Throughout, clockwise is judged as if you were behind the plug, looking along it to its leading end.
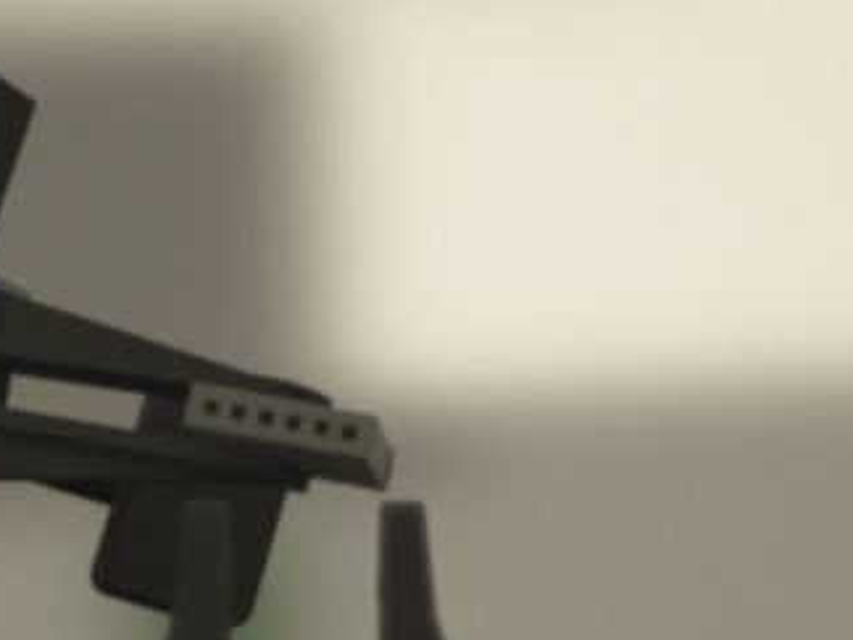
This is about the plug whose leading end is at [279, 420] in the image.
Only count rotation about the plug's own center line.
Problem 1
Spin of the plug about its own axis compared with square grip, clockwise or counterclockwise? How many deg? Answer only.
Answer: Clockwise, 4°
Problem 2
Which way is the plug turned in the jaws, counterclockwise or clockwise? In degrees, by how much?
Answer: Clockwise, 4°
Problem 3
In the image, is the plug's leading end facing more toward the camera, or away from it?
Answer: Toward
